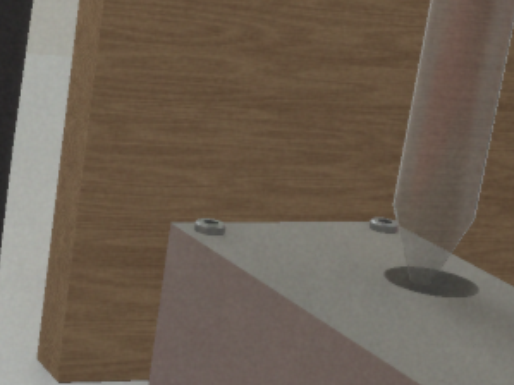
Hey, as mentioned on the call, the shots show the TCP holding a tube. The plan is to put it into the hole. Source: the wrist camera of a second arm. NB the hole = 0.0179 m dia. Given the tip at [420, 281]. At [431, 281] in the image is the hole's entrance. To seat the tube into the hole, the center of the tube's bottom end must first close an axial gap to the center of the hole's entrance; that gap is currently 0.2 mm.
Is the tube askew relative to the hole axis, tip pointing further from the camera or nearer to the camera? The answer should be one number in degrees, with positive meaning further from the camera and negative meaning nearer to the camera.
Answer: 1
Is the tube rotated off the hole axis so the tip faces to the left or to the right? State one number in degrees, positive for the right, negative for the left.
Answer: -1
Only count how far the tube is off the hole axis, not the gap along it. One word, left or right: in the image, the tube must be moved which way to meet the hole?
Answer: right
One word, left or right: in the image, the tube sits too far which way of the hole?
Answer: left
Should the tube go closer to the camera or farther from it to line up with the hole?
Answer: Farther
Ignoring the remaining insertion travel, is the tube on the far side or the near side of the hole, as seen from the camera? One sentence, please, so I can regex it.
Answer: It is on the near side.
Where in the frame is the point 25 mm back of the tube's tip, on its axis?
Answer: [445, 150]
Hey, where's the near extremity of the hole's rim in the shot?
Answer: [429, 295]
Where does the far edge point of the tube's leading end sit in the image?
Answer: [420, 278]
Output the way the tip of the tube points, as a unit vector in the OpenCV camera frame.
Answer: [-0.16, 0.94, 0.30]
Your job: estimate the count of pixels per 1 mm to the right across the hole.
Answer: 5.4
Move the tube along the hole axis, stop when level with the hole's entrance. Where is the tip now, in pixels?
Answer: [420, 282]
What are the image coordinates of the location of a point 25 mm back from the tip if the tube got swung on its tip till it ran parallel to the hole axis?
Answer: [444, 149]
